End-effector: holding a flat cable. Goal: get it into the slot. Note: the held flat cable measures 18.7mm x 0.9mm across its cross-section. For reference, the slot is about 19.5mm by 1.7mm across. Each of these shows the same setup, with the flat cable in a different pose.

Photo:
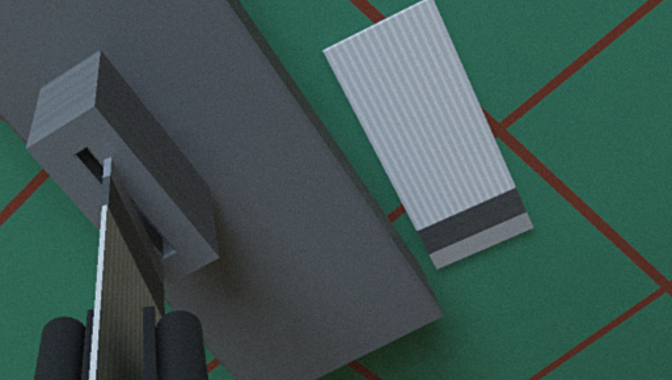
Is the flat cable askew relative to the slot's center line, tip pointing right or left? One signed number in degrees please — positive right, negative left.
0
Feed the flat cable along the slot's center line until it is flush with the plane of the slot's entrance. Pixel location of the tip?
(134, 214)

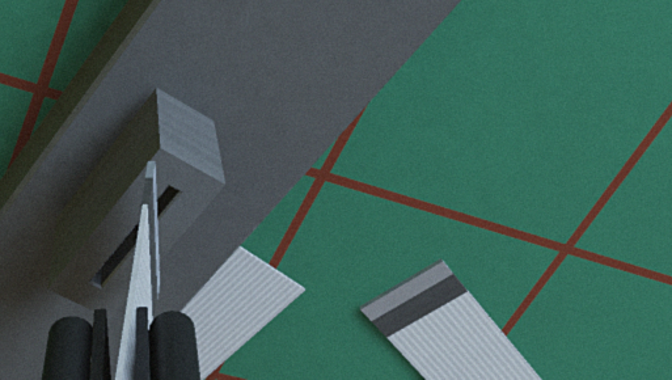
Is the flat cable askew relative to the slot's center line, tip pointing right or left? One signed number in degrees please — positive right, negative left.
6
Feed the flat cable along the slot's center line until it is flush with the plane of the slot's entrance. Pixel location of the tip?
(153, 207)

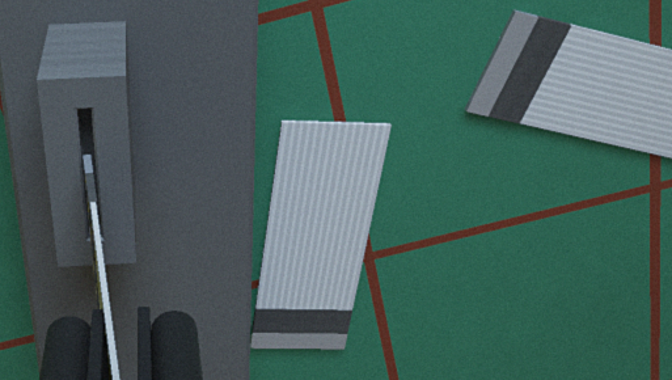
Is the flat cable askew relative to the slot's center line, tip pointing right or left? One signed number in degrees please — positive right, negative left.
-7
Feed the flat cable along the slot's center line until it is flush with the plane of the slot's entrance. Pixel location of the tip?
(92, 214)

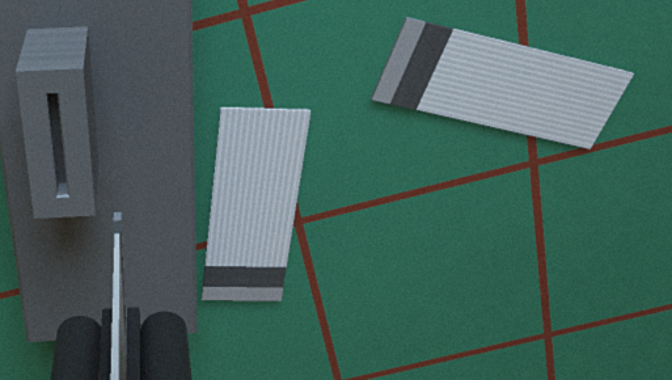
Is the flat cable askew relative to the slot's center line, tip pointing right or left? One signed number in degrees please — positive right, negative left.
1
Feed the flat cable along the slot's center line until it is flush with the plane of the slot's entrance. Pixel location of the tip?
(122, 158)

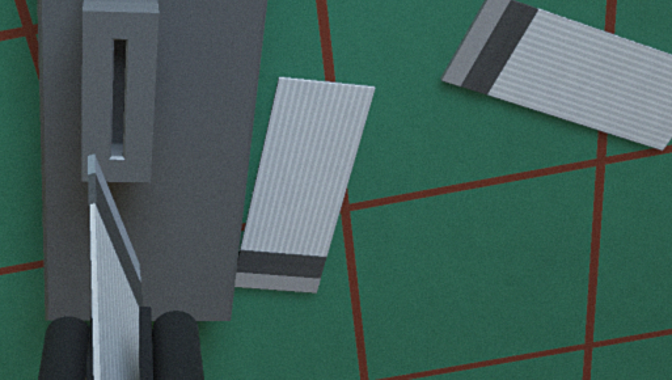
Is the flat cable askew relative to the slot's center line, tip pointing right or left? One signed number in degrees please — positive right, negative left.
-3
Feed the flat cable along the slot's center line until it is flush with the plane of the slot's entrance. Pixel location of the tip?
(116, 139)

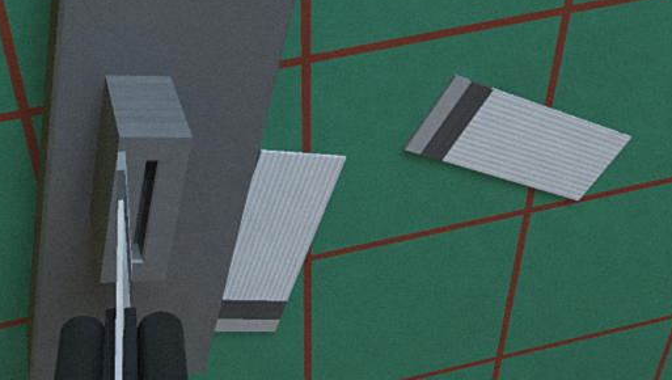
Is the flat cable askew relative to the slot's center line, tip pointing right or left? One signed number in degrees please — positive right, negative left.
7
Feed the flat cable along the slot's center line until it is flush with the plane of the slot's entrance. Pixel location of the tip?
(113, 157)

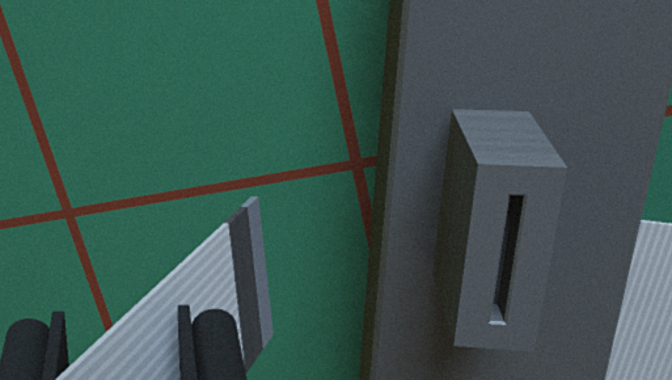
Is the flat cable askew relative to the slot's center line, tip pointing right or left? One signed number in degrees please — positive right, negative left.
15
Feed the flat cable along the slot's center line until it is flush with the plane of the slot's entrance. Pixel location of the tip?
(263, 244)

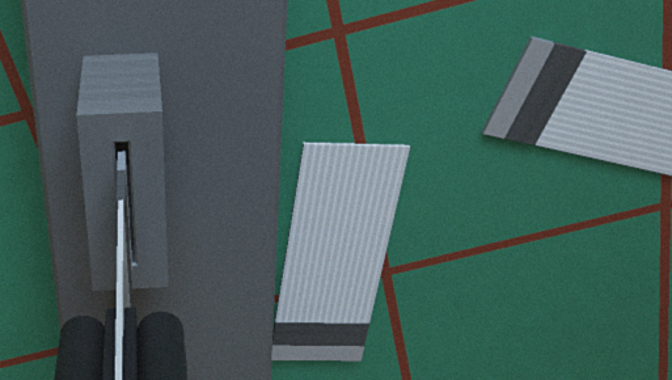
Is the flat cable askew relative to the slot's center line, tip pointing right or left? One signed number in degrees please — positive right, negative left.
0
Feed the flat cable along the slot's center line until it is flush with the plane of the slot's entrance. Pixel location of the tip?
(125, 206)
